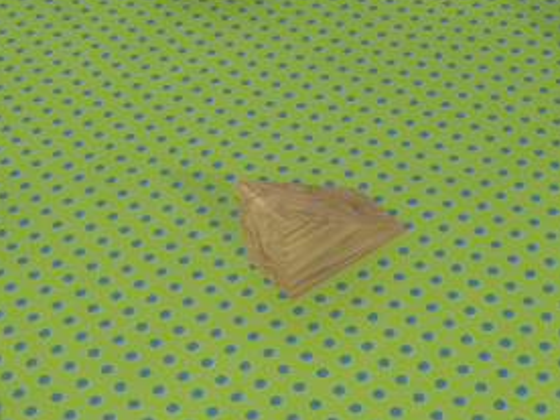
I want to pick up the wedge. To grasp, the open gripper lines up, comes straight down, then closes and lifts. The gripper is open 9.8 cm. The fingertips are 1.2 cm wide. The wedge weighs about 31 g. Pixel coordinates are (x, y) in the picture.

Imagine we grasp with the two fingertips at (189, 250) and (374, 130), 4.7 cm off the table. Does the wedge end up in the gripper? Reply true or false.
false
